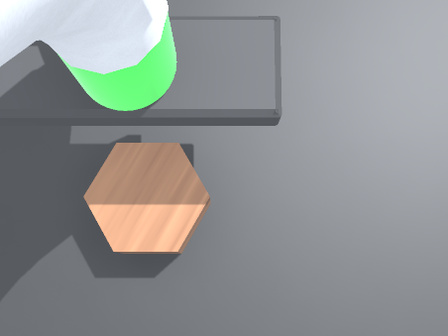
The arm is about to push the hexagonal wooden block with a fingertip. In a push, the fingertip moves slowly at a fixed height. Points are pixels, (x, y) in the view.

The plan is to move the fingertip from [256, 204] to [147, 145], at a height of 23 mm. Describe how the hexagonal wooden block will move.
It slides, and turns counterclockwise by about 25° (seen from above).
